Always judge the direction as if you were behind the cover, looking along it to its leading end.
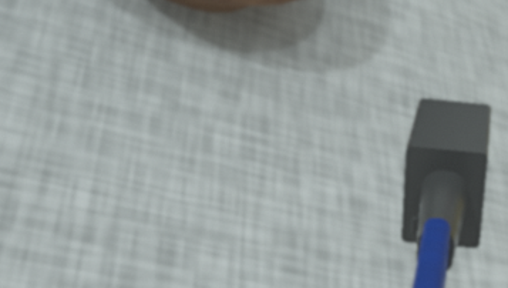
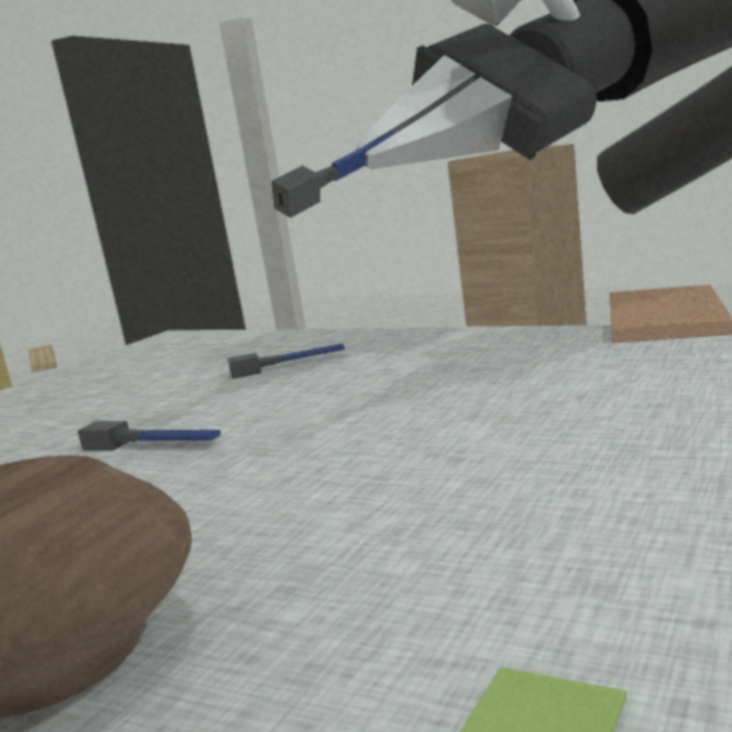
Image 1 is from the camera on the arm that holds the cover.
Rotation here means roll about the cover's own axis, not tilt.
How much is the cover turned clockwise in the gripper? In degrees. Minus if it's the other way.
7
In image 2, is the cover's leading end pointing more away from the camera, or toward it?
Toward
